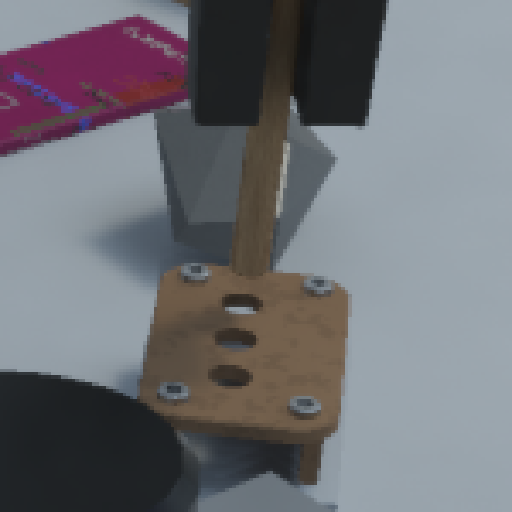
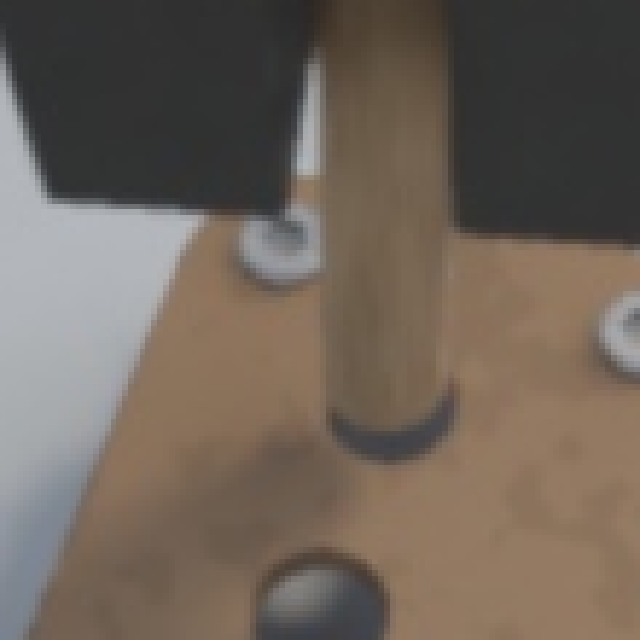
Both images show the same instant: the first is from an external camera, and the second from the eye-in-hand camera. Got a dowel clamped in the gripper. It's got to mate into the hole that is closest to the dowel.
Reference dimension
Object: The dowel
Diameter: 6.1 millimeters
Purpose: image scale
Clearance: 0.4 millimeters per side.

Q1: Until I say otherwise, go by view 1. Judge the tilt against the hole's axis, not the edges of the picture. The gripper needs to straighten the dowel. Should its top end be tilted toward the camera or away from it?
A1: toward

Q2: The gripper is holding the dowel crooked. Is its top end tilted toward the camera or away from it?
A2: away

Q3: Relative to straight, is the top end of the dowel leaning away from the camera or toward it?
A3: It leans 1.8 degrees away from the camera.

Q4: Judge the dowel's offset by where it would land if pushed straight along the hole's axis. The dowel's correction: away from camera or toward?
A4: Away from the camera.

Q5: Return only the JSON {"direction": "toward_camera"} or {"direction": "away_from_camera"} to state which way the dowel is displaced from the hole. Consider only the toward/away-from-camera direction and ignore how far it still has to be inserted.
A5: {"direction": "toward_camera"}
